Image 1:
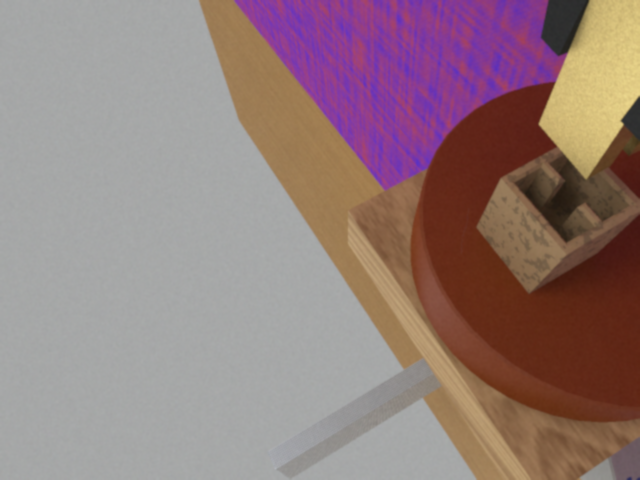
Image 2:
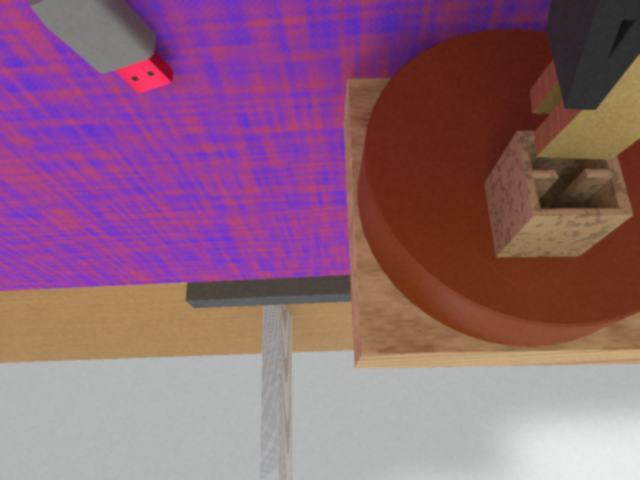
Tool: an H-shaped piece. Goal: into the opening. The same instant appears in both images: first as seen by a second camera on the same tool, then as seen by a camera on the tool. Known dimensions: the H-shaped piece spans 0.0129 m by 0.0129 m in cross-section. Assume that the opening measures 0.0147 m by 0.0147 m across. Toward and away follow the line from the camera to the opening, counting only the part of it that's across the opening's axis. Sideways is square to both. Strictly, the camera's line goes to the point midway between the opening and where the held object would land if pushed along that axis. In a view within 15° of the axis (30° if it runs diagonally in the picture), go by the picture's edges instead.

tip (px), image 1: x=594, y=133
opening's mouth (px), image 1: x=572, y=192
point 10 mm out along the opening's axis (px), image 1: x=595, y=161
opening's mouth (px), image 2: x=573, y=171
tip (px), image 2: x=570, y=124
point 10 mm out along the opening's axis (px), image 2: x=600, y=141
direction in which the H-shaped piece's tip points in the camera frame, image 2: [-0.02, 0.26, 0.97]
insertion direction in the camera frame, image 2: [-0.01, 0.38, 0.93]
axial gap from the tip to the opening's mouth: 10.0 mm
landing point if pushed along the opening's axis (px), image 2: x=545, y=155
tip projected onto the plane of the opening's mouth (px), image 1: x=571, y=165
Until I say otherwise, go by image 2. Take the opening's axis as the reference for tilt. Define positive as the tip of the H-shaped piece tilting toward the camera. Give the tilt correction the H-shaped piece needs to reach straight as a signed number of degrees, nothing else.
5.1
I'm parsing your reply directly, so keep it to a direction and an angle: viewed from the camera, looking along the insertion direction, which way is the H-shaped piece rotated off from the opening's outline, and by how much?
clockwise 2.6°
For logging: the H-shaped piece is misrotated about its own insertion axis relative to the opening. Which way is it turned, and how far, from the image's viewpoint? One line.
clockwise 2.6 degrees
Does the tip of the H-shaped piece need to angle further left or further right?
Further right
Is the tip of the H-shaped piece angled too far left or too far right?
Too far left
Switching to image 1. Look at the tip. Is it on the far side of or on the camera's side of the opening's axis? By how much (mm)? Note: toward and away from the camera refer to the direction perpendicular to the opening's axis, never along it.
far side, 5.0 mm
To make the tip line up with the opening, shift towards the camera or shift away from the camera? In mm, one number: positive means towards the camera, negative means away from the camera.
5.0
